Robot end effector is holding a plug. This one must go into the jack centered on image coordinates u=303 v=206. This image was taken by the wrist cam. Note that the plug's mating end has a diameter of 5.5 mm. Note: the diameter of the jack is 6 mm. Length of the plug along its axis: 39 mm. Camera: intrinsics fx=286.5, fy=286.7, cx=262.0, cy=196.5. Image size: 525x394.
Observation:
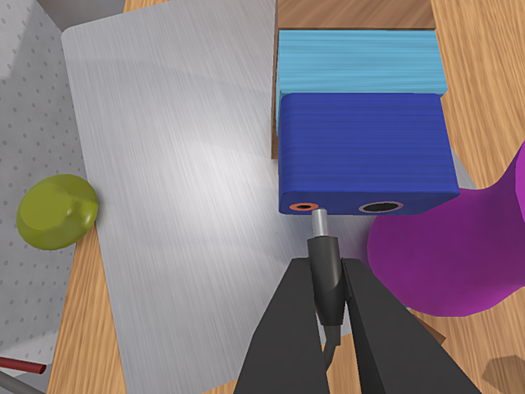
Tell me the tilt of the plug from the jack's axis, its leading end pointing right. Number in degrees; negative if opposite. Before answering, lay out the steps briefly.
Leading end at [318, 209]
30 mm back along its center line: [328, 295]
If it were straight, that would be at [323, 296]
The difference has a component of 5.2 px right
At about 3.06 px/mm, that's 5.2 / 3.06 = 1.7 mm
Its tail end leans asin(1.7 / 30) = 3° that way, so its leading end points left
Final answer: -3
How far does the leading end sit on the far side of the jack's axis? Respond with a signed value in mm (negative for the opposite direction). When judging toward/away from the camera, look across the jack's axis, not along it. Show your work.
Leading end at [318, 209], jack at [303, 206]
Gap along the axis ≈ 4.3 mm
Pushed straight in, it lands at [318, 197]
Its miss has a component of 8.4 px towards the camera
Scale that way ≈ 0.71 px/mm
Offset = 8.4 / 0.71 = 11.8 mm
Final answer: -11.8
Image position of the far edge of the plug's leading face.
[318, 210]
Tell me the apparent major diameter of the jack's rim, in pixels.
15 px
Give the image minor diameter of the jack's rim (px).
4 px
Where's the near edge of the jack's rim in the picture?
[303, 204]
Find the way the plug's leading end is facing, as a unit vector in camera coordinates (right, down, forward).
[-0.05, -0.95, 0.30]
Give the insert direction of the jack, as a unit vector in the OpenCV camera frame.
[0.01, -0.95, 0.30]
